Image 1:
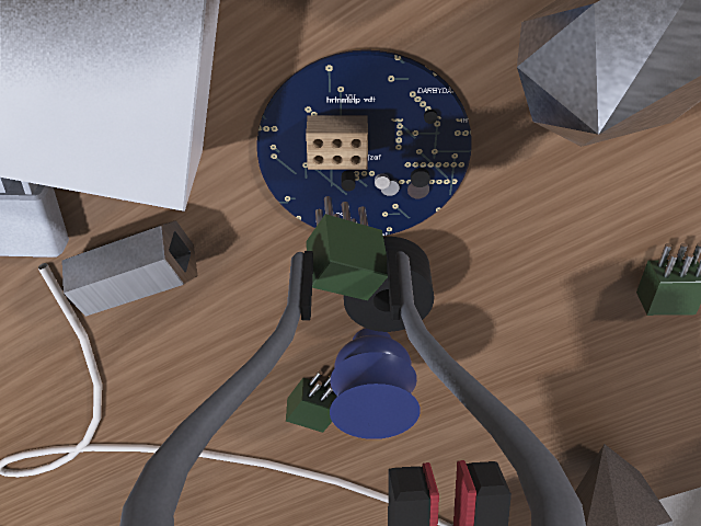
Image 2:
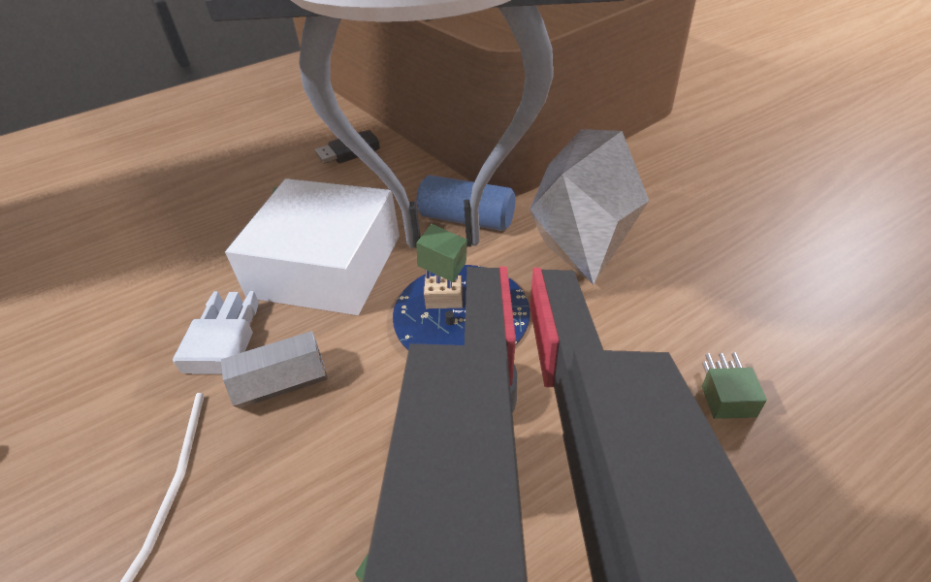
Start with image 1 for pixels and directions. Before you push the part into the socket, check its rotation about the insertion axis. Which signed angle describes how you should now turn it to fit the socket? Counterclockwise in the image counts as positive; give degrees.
+27°

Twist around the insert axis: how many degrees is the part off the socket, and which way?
27°, clockwise

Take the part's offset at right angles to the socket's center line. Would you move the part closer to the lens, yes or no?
Yes

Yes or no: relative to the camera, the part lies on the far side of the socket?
Yes

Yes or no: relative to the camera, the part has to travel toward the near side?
Yes

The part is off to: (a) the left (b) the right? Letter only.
b

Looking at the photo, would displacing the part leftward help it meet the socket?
Yes

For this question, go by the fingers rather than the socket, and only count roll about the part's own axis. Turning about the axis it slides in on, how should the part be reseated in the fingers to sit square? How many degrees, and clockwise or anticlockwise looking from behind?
28 degrees anticlockwise

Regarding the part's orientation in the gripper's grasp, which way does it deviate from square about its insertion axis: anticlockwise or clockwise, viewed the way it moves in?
Clockwise

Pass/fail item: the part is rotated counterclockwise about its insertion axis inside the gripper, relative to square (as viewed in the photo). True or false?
False

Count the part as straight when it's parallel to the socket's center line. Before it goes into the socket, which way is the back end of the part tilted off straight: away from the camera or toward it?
The back end is tilted 10° away from the camera.

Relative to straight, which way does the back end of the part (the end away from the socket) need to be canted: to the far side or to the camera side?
Camera side

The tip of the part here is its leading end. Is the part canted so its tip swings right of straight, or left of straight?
Left
